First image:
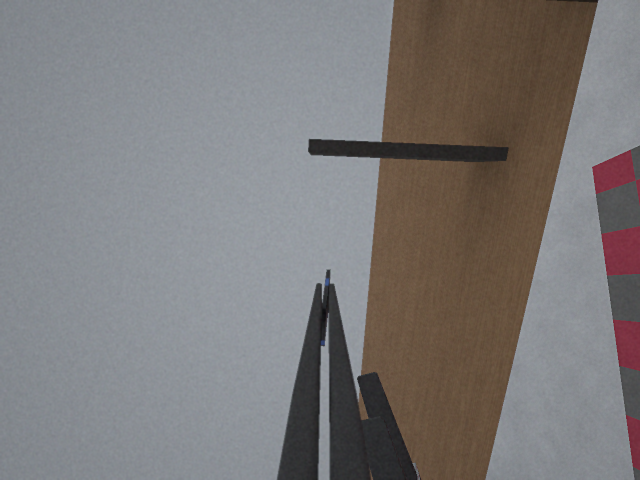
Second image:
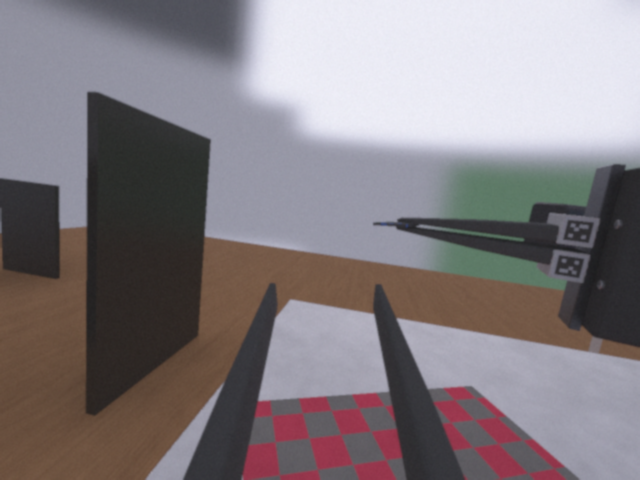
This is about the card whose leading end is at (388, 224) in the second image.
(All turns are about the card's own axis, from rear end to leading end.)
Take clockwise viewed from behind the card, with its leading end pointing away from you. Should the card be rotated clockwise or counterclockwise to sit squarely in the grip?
Counterclockwise

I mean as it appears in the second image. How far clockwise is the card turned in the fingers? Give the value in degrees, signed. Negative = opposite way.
-5

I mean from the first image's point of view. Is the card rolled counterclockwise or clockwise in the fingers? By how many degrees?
Clockwise, 5°

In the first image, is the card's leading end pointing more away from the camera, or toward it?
Away
